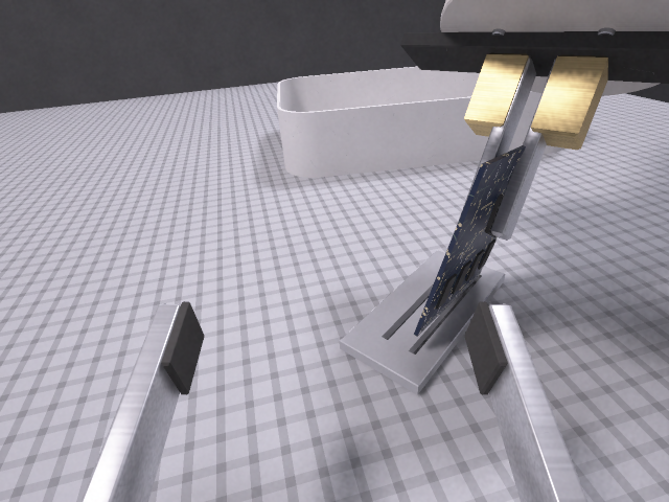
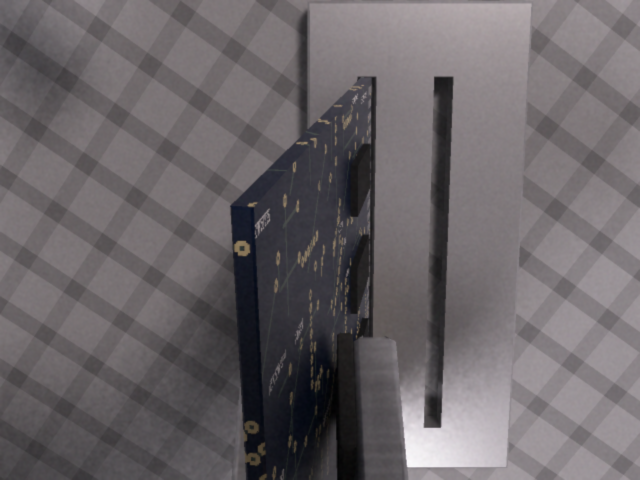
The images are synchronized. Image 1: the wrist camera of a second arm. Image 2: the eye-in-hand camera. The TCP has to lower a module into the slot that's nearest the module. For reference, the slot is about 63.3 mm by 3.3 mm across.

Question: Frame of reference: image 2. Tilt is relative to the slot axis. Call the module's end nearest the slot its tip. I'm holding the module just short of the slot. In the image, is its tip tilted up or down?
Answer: Up
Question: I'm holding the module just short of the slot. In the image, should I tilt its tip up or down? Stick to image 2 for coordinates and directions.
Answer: Down
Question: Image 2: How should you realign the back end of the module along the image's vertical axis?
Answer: Tilt it up
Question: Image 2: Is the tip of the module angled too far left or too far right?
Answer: Too far right
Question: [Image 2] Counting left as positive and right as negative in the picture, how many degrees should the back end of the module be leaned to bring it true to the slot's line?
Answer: -10°
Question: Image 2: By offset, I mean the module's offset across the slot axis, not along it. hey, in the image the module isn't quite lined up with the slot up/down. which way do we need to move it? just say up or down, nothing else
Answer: down
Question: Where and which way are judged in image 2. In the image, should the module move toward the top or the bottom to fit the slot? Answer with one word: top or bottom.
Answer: bottom
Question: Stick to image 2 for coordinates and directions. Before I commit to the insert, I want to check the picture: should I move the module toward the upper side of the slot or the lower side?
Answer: Move it toward the lower side in the picture.
